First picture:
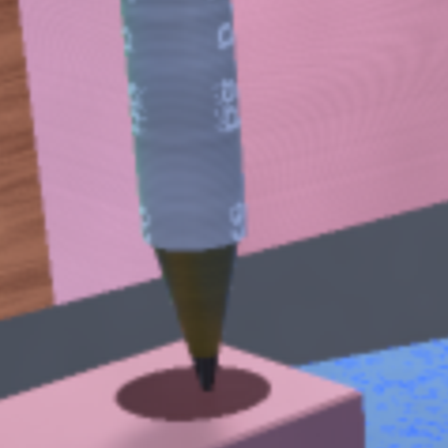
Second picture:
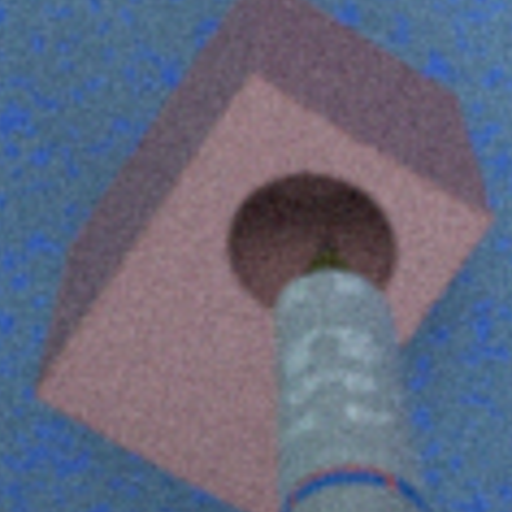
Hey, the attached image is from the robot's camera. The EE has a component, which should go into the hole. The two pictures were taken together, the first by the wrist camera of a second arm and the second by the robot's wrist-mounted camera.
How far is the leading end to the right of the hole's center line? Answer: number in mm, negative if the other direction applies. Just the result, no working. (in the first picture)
2.0

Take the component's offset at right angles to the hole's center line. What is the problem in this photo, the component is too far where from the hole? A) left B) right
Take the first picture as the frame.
B
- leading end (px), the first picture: (207, 390)
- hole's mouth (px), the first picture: (193, 392)
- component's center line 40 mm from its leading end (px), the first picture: (183, 86)
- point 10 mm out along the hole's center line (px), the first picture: (187, 320)
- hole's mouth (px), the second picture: (312, 249)
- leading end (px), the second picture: (327, 246)
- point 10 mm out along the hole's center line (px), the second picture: (314, 284)
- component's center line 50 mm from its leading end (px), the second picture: (347, 456)
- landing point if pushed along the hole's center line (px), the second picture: (327, 245)
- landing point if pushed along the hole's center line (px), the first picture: (207, 391)
